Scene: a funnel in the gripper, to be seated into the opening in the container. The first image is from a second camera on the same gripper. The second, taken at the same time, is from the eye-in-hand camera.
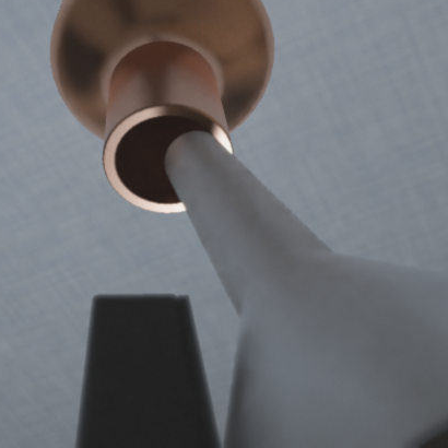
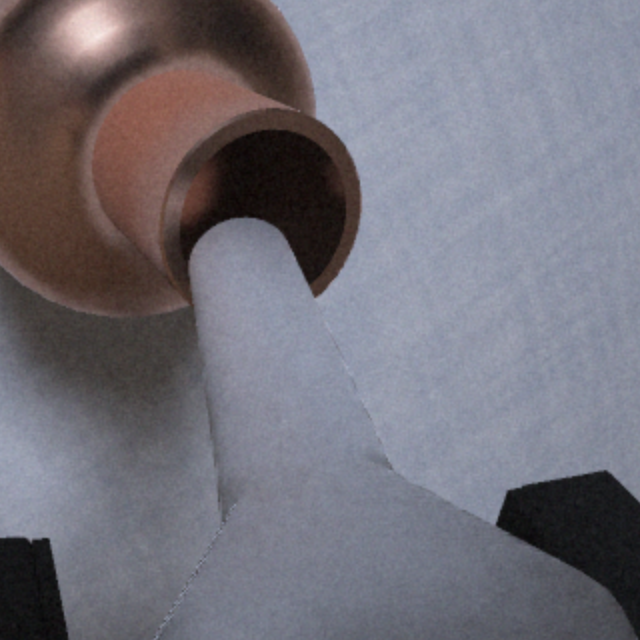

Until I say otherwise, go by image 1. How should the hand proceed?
Swing the funnel's back end 14° left and 9° away from the camera, pivoting on its tip. Shift the funnel 5 mm left and 3 mm away from the camera. Then slide it straight in.
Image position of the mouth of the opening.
[167, 161]
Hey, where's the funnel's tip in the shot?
[194, 160]
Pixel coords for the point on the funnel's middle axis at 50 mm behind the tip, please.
[336, 354]
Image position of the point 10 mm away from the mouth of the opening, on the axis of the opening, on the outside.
[170, 193]
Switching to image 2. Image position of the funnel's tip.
[240, 264]
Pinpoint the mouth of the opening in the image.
[265, 220]
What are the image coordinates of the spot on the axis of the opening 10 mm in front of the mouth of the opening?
[303, 246]
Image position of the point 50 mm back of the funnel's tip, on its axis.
[334, 606]
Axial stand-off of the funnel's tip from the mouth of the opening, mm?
4 mm
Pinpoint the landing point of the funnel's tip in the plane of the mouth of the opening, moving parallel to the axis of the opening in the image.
[226, 252]
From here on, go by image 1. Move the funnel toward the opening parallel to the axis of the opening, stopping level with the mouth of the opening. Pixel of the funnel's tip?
[192, 147]
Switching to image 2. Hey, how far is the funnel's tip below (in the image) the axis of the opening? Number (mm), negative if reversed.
4
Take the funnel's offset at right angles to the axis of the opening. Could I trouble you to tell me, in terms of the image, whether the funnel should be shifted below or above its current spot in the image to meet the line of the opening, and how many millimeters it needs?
Above, 4 mm
